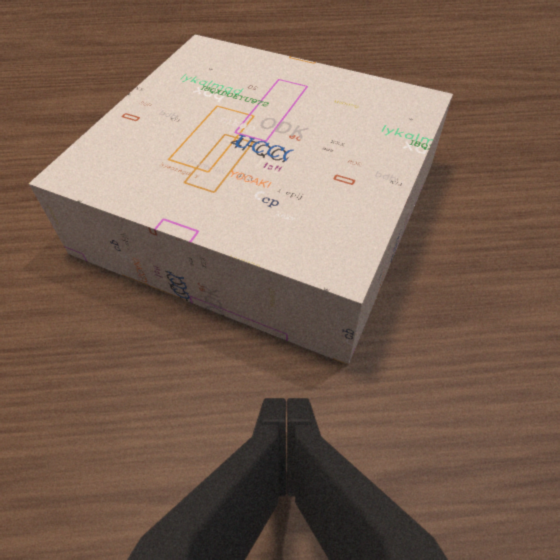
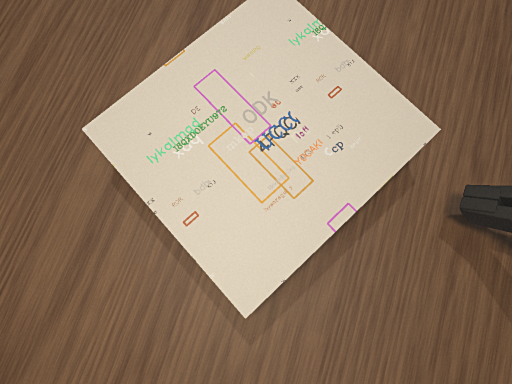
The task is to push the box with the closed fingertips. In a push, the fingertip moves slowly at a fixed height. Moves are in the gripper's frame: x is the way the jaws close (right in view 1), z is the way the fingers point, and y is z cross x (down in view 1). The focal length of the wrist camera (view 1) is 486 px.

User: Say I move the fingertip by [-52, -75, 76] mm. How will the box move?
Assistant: It slides, and turns clockwise by about 20° (seen from above).

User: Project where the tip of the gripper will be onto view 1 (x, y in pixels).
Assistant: [176, 209]

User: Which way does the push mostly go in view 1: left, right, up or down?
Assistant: up

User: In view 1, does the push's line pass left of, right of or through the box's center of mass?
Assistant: Left of it
